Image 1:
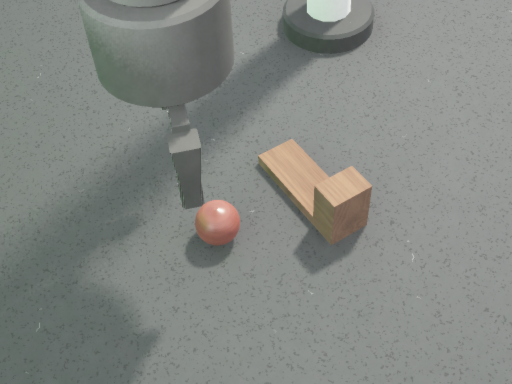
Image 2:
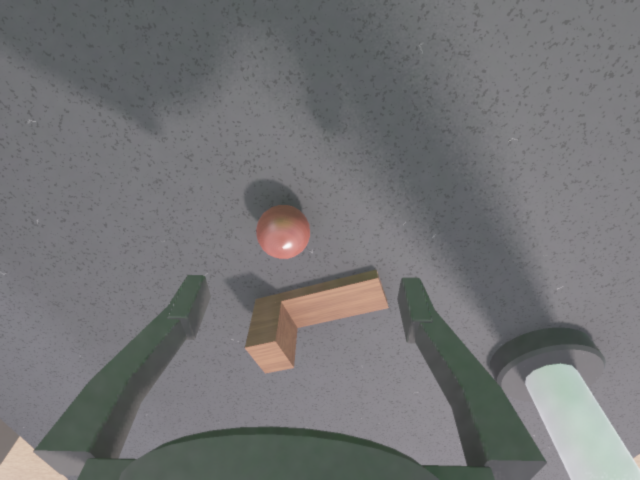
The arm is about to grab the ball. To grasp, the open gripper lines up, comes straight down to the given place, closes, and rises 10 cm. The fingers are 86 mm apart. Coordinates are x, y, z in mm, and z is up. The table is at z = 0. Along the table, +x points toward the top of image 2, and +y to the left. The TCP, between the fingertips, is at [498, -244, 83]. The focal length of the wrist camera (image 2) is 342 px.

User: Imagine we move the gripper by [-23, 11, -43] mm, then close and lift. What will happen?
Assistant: The fingers miss it, and close on air.

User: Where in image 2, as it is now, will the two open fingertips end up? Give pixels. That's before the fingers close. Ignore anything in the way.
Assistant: [218, 262] and [363, 263]
